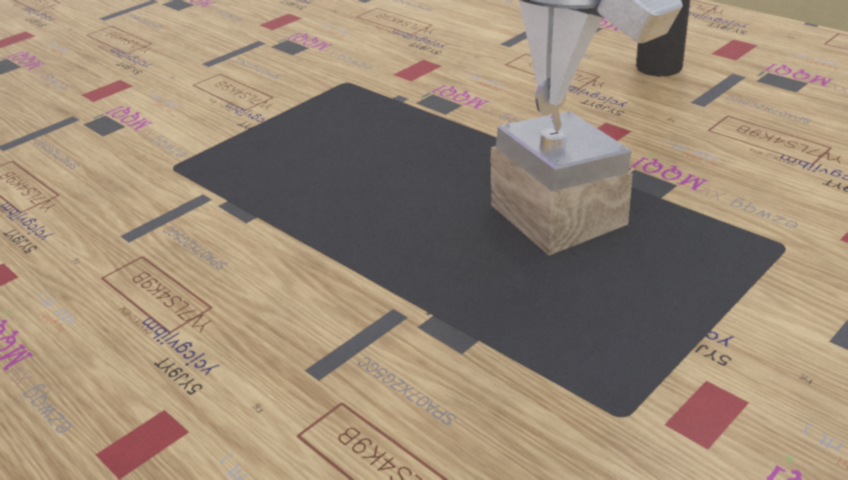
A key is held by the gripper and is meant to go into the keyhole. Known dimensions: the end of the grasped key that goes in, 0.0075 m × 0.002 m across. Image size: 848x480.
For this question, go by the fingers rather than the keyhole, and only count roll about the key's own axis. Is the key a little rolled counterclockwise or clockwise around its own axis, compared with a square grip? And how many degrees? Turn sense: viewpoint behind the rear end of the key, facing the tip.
Hard to tell from this view: probably between 21 degrees clockwise and 25 degrees counterclockwise. A closer look or another angle would help.
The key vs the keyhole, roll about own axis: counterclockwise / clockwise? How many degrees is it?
Unclear from this view: probably between 15 degrees clockwise and 31 degrees counterclockwise. I'd look again from closer, or from another side.
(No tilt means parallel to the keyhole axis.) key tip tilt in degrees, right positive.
15
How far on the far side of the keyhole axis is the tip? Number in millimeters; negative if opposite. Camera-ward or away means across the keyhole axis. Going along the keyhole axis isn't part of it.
-2.4
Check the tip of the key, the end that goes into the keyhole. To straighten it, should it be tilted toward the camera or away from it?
Toward the camera
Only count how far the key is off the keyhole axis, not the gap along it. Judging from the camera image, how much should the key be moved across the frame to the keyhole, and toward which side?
2.1 mm toward the left
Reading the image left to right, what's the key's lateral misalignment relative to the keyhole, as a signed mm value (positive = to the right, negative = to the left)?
+2.1 mm
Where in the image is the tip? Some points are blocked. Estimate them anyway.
(557, 130)
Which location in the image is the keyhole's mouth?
(554, 133)
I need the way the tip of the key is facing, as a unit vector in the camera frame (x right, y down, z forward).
[0.25, 0.72, 0.64]
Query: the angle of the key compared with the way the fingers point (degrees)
19 degrees
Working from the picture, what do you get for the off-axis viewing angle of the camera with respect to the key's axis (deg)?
54 degrees
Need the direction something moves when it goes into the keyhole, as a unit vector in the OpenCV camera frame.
[-0.03, 0.85, 0.53]
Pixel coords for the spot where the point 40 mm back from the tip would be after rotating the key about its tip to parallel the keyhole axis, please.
(564, 80)
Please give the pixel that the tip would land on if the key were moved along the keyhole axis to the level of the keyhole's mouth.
(556, 135)
